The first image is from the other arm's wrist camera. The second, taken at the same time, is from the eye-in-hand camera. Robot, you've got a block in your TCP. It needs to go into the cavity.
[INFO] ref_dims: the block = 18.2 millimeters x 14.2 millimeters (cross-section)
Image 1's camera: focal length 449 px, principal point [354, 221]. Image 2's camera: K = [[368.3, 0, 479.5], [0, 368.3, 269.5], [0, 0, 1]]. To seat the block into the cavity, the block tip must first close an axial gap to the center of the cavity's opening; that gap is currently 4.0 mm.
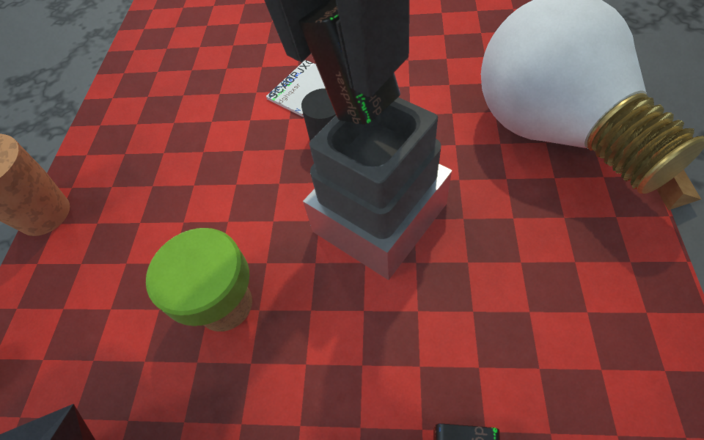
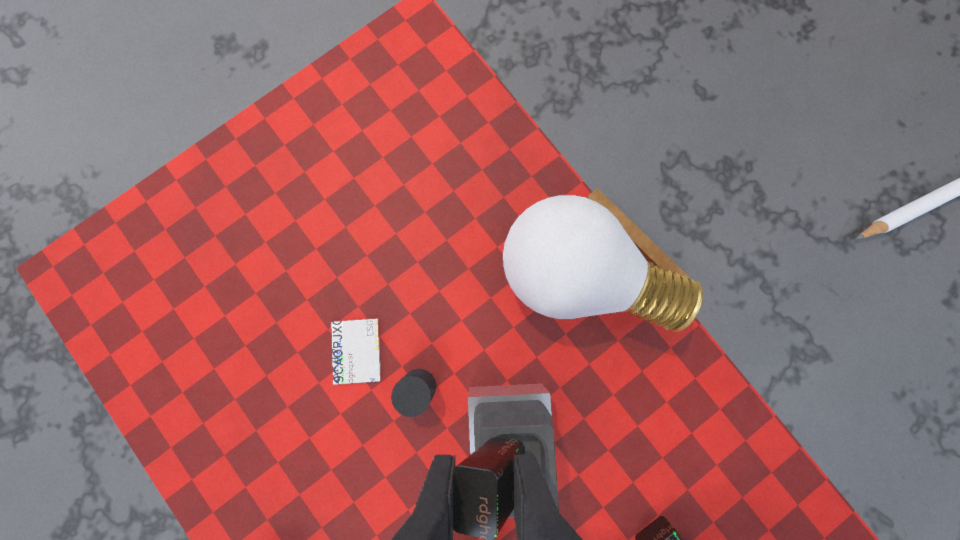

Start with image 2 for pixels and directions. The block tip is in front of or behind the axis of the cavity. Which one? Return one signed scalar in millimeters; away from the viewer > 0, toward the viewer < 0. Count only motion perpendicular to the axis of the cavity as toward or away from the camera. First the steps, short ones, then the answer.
Image 2: leading end at [506, 465], cavity at [518, 471]
Image 1: leading end at [369, 106], cavity at [373, 129]
Let g be the gap along the axis, d the offset away from image 2's camera, and s the offset to the right in image 2
s ≈ -3.9 mm
In image 2 it looks -2.9 mm out along the axis: 0.39 g + 0.92 d + 0.03 s = -2.9
In image 1 it looks 7.1 mm out along the axis: 0.69 g - 0.63 d - 0.36 s = 7.1
Solving: g = 4.0 mm, d = -4.7 mm
Answer: -4.7
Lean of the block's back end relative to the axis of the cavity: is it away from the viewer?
No
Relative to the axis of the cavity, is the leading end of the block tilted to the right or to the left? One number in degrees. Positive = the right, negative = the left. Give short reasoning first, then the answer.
Leading end at [506, 465]
30 mm back along its center line: [475, 500]
If it were straight, that would be at [513, 510]
The difference has a component of 36.4 px to the left
At about 3.51 px/mm, that's 36.4 / 3.51 = 10.4 mm
Its back end leans asin(10.4 / 30) = 20° that way, so its leading end points to the right
Answer: 20
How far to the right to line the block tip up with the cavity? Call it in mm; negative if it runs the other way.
3.9
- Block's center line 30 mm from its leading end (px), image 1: [335, 10]
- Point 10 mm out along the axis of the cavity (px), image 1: [372, 105]
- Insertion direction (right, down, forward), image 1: [0.09, 0.53, 0.85]
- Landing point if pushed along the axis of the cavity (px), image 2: [505, 460]
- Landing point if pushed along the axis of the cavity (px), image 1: [369, 115]
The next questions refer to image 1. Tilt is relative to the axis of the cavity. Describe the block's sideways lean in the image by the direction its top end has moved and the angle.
Left, 14°
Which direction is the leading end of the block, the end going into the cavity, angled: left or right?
right
